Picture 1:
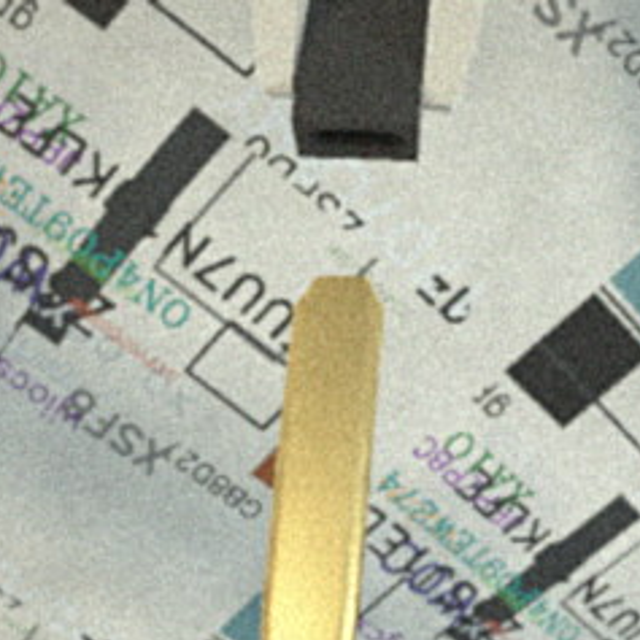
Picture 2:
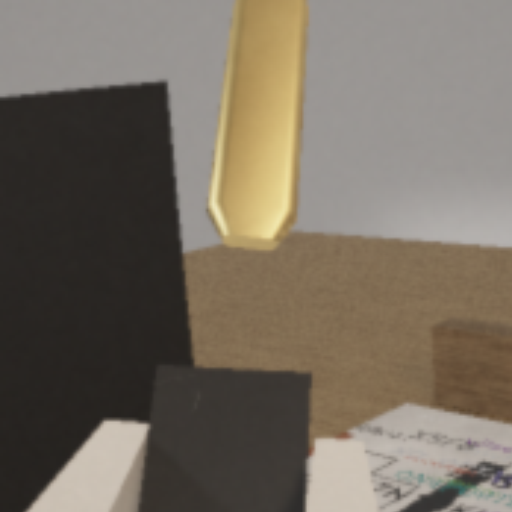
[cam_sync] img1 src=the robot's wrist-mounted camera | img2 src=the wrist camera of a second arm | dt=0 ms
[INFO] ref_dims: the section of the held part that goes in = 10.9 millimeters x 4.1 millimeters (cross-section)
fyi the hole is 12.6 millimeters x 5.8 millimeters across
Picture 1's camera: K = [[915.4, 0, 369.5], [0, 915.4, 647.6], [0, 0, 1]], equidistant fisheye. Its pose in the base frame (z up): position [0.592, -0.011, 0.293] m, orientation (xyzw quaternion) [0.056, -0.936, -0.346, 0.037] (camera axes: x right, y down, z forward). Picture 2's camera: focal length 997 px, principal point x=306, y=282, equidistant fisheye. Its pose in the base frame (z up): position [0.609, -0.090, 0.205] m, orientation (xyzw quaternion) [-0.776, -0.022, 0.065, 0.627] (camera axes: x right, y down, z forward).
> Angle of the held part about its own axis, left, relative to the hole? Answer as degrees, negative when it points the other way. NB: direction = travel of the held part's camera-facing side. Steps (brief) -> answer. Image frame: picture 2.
Across its leading end, its midline runs from x=222, y=239 to x=276, y=245
Matched to the hole, that would run from x=222, y=241 to x=277, y=243
So it's rolled about 7° right
=> -7
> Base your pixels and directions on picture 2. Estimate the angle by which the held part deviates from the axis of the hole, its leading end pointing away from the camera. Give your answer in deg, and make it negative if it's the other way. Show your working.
Leading end at x=249, y=242
30 mm back along its center line: x=266, y=62
If it were straight, that would be at x=266, y=70
The difference has a component of 8.2 px closer to the camera
At about 5.47 px/mm, that's 8.2 / 5.47 = 1.5 mm
Its back end leans asin(1.5 / 30) = 3° that way, so its leading end points farther from the camera
=> 3
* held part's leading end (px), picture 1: x=342, y=279
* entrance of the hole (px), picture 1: x=356, y=141
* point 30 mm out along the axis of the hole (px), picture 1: x=334, y=357
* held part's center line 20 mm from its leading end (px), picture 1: x=326, y=436
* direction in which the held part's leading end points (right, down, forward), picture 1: [0.08, -0.99, 0.07]
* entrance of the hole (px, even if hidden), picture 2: x=235, y=390
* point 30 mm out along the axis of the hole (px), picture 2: x=255, y=178
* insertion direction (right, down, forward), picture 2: [-0.04, 0.81, -0.59]
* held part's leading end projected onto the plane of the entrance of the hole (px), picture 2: x=236, y=390
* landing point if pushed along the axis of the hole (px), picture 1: x=355, y=142
